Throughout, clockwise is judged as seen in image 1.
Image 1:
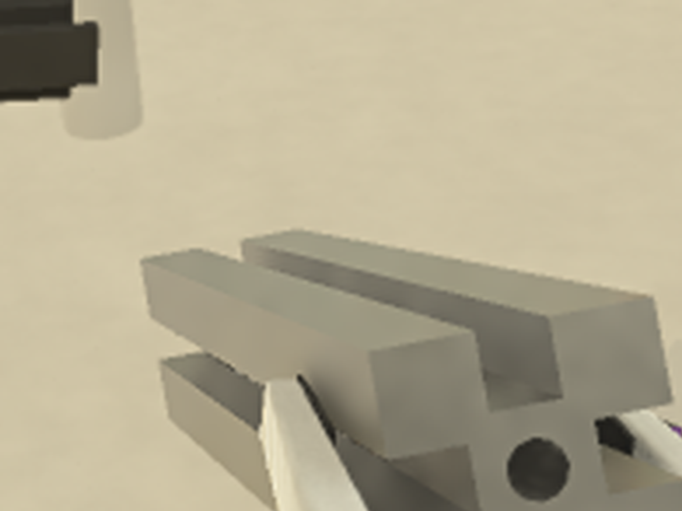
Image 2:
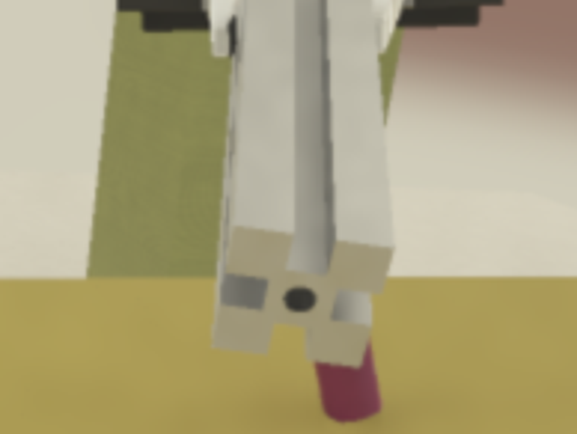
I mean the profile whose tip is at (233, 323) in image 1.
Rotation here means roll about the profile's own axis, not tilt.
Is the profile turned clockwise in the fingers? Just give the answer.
No
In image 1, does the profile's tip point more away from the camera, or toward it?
Away
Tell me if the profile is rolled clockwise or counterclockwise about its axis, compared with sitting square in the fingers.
Counterclockwise
